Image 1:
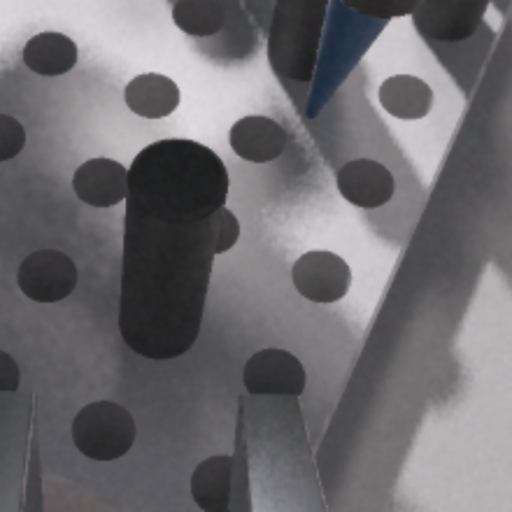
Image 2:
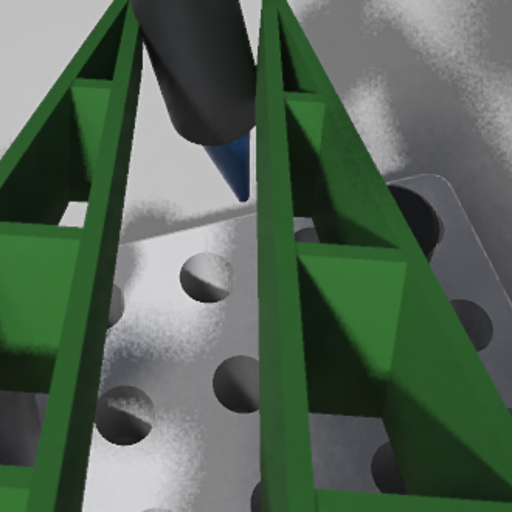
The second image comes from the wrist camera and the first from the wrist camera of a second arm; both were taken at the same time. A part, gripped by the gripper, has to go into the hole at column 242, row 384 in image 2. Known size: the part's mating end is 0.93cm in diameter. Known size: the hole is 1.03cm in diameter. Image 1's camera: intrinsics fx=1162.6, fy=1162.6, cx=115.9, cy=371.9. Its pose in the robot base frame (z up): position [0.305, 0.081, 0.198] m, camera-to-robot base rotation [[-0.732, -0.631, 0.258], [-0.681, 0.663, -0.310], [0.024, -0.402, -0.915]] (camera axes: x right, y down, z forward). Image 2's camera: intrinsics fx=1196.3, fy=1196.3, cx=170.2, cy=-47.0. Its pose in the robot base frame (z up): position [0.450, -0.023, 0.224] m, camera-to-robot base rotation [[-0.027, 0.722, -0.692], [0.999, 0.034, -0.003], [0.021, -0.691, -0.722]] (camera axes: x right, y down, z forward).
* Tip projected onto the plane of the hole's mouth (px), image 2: x=228, y=322
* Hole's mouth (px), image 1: x=210, y=228
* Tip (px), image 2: x=243, y=197
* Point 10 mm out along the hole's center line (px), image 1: x=216, y=197
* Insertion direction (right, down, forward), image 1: [-0.02, 0.40, 0.92]
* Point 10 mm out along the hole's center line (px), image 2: x=246, y=358

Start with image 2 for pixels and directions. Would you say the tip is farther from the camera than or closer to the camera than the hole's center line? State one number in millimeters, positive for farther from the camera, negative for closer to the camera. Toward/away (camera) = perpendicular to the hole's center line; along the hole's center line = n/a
11

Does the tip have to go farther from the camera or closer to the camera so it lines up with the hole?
Closer
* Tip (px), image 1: x=311, y=114
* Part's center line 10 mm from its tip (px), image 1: x=336, y=60
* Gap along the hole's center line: 41 mm
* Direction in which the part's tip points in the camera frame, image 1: [-0.19, 0.53, 0.83]
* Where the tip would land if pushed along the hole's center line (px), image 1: x=268, y=259
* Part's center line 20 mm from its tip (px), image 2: x=220, y=119

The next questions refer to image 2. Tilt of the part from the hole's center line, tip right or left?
Right

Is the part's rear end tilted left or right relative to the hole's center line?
Left

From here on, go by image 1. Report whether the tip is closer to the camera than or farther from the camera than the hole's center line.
Closer

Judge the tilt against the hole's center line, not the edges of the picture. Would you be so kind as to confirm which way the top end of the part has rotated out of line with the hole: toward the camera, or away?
Away

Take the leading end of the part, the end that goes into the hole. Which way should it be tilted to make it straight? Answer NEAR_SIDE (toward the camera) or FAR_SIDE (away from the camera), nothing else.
FAR_SIDE
